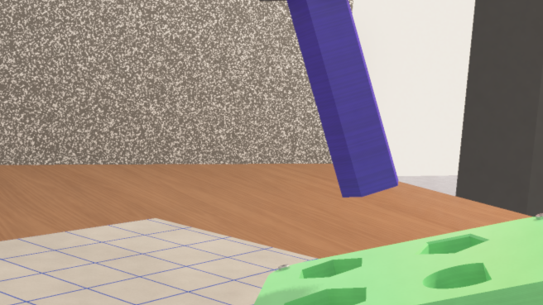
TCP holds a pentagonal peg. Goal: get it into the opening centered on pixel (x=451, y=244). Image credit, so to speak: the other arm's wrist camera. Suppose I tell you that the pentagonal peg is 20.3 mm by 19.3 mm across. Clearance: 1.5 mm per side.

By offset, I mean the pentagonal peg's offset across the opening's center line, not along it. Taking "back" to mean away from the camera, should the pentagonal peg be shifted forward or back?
back

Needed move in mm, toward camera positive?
-7.7 mm

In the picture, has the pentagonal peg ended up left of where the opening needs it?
Yes

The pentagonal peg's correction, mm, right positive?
21.8 mm

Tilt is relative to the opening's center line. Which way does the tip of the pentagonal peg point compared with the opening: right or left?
Right

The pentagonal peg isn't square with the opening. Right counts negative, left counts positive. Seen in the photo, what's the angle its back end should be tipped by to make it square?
-3.4°
